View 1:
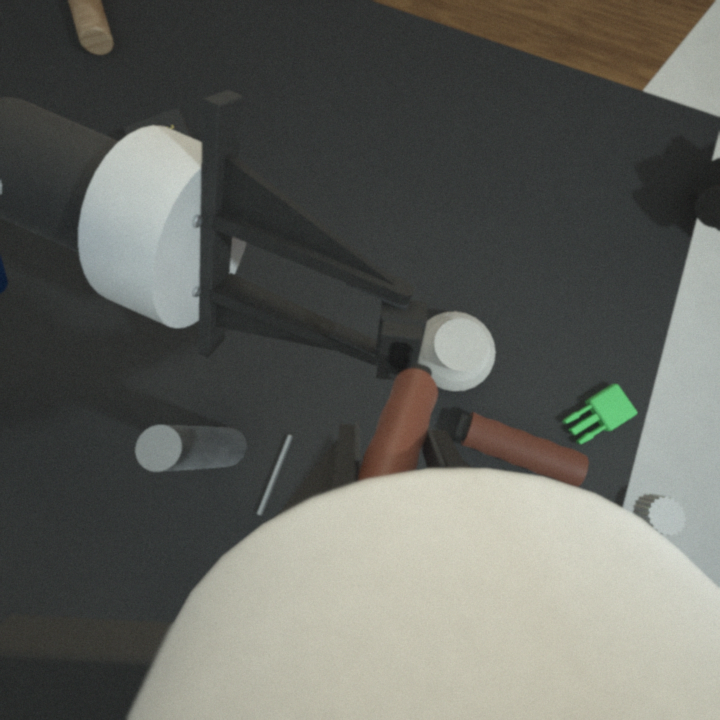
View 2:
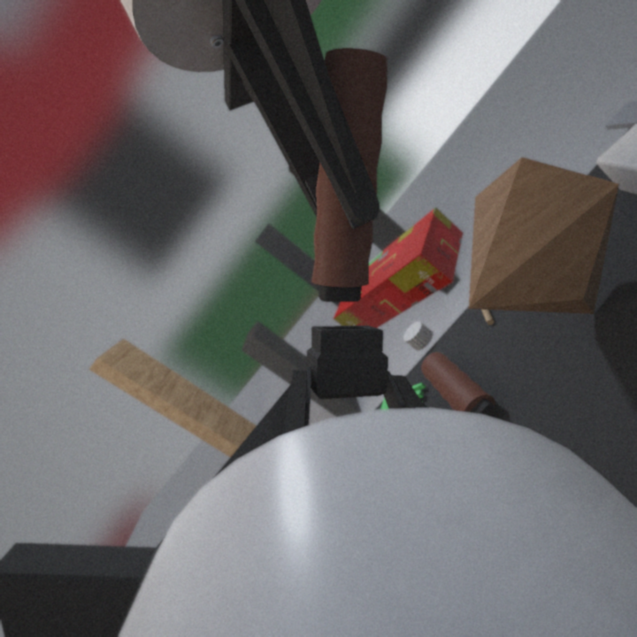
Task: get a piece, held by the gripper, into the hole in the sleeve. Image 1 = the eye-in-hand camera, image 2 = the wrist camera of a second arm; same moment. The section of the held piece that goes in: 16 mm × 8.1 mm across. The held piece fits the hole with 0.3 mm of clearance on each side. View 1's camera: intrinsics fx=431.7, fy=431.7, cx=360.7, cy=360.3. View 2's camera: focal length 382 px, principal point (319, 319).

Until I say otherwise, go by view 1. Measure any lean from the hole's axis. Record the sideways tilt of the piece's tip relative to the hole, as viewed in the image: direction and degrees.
Right, 12°

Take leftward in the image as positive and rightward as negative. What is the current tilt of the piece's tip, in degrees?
-12°

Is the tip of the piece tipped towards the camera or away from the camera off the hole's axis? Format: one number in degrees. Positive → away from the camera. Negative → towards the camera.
2

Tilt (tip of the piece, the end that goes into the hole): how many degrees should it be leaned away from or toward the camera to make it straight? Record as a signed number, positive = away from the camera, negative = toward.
-2°

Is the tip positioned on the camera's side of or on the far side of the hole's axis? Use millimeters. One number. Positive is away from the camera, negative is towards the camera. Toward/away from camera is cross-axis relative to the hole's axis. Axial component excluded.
0.4
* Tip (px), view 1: (418, 380)
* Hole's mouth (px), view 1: (398, 360)
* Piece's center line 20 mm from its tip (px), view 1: (405, 419)
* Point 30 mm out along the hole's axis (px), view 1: (394, 420)
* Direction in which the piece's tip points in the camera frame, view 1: [0.32, -0.61, 0.73]
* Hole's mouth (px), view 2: (346, 327)
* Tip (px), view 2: (339, 299)
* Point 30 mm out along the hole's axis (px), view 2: (348, 244)
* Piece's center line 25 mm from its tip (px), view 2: (344, 232)
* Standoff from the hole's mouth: 10.0 mm
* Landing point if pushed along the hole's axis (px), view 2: (338, 325)
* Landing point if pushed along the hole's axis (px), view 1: (418, 361)

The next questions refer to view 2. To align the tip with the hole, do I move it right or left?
Right
